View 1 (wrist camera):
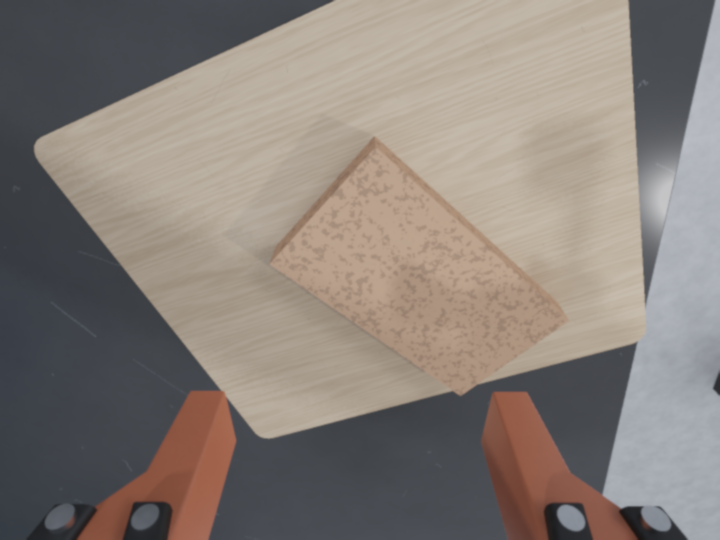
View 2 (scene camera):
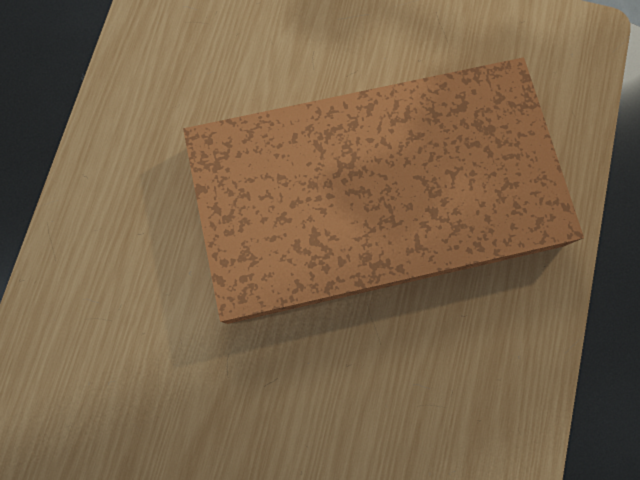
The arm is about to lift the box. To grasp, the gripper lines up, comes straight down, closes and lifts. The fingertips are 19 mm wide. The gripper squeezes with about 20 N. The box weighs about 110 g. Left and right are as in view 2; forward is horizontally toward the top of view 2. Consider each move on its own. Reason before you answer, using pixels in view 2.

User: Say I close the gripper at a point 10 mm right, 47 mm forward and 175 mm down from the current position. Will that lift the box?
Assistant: Open fingertips: (191, 132) and (264, 43)
Their height above the table: 14 mm
Way in: a finger hits the box at (201, 136).
Answer: No

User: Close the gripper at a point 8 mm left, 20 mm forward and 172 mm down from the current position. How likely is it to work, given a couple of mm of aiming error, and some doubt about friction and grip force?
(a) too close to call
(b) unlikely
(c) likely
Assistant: Open fingertips: (153, 178) and (230, 84)
Their height above the table: 17 mm
Way in: clear.
The fingers overlap it by 6 mm from their tips.
They meet a corner or a slope.
That's too steep for friction to hold.
Answer: b
